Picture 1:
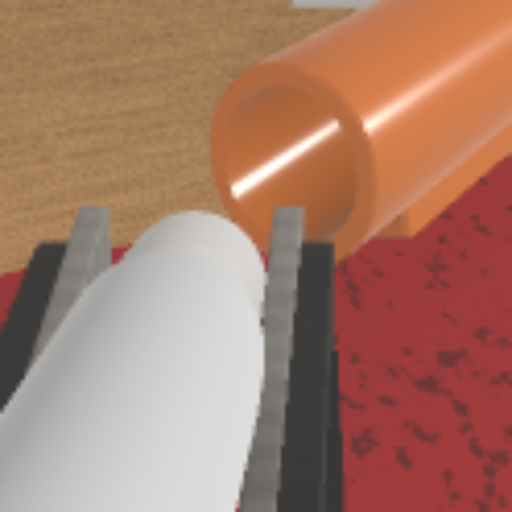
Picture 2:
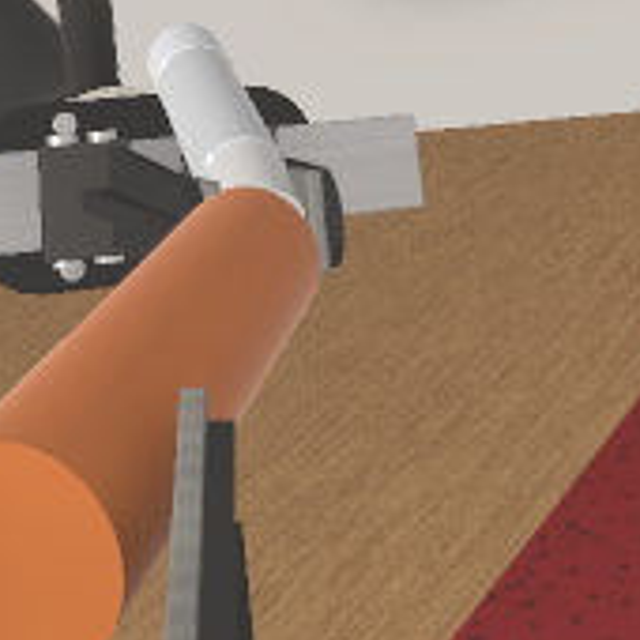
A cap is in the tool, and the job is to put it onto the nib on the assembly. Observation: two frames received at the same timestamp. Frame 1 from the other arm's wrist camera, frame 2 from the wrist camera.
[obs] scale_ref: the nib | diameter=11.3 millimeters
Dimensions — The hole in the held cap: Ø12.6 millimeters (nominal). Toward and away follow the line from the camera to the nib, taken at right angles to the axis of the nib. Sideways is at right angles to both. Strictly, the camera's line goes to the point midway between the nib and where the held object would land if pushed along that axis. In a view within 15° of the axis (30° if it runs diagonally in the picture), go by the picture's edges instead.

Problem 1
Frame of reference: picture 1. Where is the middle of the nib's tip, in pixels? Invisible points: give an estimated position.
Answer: (208, 253)
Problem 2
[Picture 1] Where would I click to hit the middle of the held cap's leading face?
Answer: (288, 165)
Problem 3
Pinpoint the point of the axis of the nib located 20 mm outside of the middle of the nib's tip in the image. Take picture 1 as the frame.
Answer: (237, 187)
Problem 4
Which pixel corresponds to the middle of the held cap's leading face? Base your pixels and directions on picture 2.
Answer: (250, 257)
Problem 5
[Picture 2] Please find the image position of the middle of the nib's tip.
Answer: (283, 262)
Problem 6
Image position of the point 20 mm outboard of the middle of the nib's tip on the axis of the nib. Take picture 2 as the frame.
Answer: (332, 363)
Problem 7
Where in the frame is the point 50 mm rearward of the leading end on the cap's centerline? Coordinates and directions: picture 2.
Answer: (59, 501)
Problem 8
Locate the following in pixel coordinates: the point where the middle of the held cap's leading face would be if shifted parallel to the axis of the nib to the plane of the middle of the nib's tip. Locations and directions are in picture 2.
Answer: (238, 230)
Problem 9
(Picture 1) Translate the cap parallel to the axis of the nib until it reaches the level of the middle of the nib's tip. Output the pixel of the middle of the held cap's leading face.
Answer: (282, 184)
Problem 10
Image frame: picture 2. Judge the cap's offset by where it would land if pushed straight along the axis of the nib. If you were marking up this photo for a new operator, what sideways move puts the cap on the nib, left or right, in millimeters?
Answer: Right, 3.2 mm
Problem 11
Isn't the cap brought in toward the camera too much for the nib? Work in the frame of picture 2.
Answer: Yes
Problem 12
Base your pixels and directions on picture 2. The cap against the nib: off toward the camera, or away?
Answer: toward the camera
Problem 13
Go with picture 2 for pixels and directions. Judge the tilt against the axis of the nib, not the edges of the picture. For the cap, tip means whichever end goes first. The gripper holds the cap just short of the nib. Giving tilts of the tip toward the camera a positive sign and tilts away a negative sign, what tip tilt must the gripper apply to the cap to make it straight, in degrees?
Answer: +21°
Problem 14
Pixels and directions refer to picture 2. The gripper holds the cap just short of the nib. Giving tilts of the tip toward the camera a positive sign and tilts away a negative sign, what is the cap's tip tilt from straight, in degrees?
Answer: -21°
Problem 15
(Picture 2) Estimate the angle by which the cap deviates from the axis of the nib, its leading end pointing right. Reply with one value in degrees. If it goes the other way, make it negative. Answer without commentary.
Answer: +23
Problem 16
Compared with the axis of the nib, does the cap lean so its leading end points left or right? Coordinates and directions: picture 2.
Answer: Right
